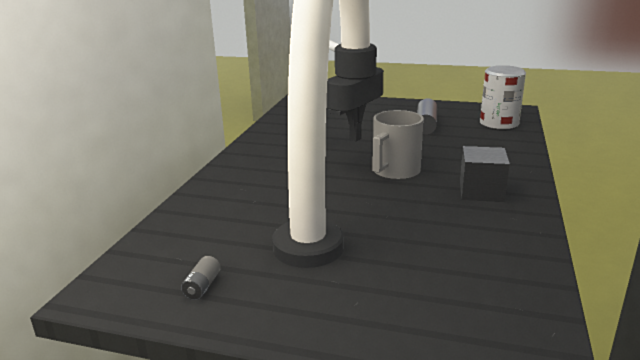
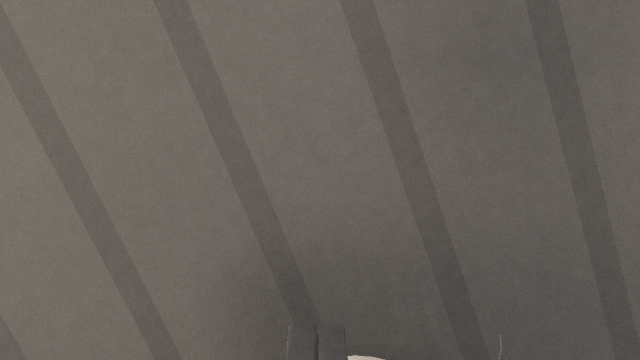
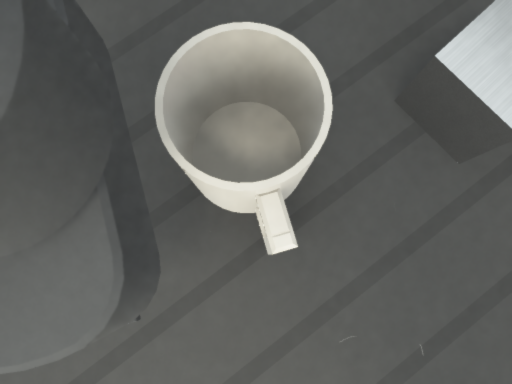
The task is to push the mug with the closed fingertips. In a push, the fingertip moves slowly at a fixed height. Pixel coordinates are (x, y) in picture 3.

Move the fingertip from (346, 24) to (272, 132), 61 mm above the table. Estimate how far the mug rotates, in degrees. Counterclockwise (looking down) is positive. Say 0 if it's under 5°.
-21
